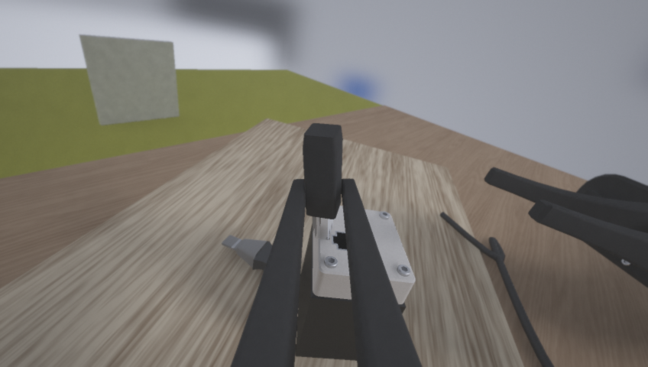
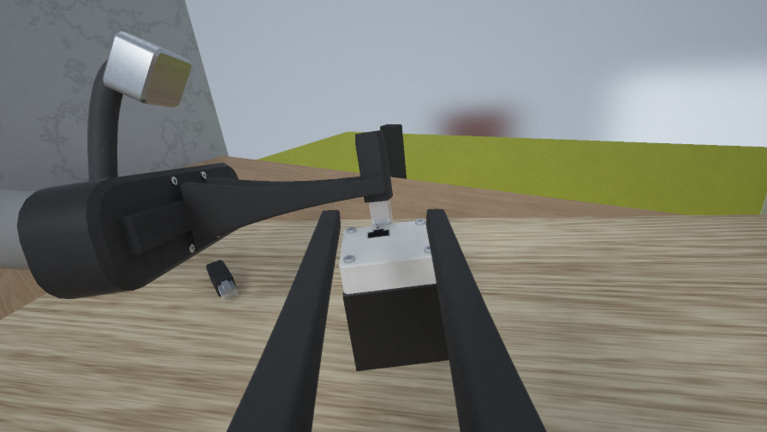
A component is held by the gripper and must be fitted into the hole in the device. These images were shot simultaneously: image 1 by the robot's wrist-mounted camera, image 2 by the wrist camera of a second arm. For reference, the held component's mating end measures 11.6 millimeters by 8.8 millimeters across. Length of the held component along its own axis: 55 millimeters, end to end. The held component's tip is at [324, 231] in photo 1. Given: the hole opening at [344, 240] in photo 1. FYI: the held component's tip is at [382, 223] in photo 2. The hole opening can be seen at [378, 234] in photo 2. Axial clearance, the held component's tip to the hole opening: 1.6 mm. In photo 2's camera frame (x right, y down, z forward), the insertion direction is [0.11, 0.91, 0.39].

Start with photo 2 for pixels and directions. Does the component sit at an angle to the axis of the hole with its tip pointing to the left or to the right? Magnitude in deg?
right, 1.5 degrees
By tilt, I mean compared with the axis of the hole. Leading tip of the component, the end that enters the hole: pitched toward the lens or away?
Toward the lens
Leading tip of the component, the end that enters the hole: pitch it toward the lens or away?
Away
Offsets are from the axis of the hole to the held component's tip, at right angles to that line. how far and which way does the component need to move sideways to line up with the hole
3 mm left
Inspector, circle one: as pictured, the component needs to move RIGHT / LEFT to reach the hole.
Left
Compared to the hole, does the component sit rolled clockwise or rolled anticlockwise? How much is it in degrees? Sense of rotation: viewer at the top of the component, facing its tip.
clockwise, 15.6 degrees
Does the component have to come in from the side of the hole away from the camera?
Yes
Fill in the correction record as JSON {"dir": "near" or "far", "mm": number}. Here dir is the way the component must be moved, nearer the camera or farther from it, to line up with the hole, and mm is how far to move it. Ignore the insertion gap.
{"dir": "near", "mm": 10}
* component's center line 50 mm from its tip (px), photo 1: [323, 141]
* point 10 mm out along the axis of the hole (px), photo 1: [348, 225]
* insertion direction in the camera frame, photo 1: [-0.19, 0.84, 0.51]
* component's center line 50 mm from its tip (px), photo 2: [370, 141]
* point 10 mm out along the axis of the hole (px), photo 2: [376, 218]
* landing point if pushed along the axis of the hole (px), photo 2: [383, 226]
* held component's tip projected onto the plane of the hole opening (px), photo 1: [323, 234]
